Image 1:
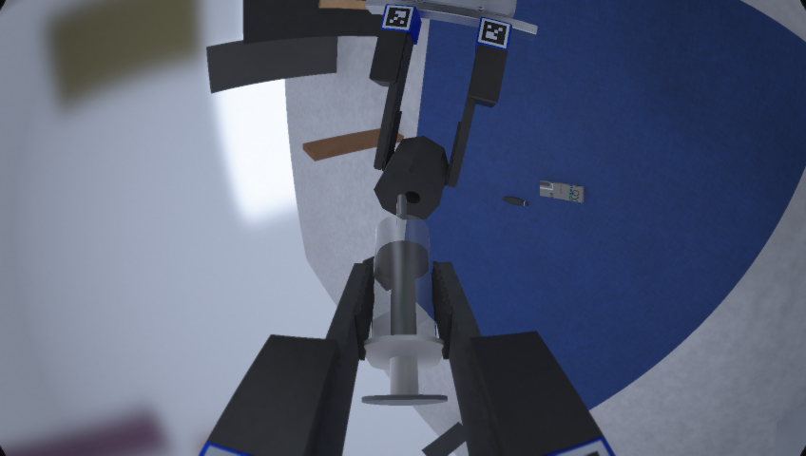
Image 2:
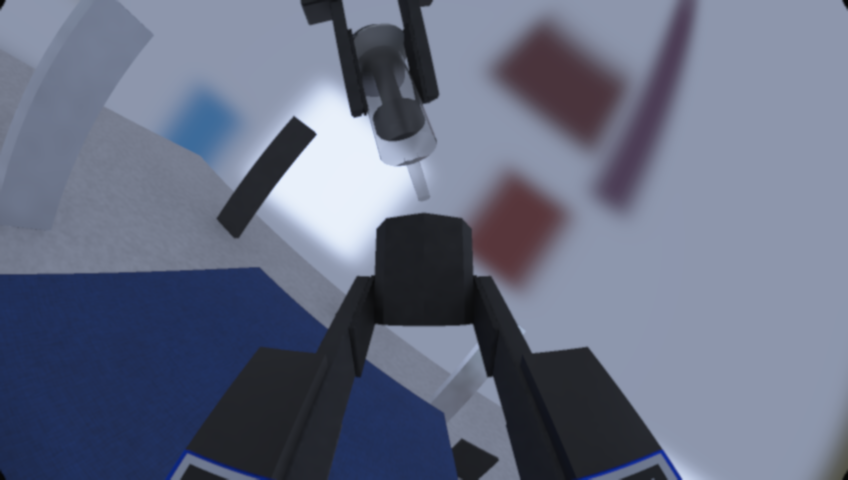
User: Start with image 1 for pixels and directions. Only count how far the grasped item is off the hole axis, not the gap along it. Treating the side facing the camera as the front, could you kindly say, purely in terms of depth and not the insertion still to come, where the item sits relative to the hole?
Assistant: In front of it
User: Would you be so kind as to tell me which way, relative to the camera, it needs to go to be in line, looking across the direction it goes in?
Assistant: Away from the camera
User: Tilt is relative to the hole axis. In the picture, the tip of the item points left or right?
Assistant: left
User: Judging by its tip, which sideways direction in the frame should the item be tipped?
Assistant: Right
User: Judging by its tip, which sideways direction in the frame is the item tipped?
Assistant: Left
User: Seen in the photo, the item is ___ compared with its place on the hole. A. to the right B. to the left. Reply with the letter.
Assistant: B
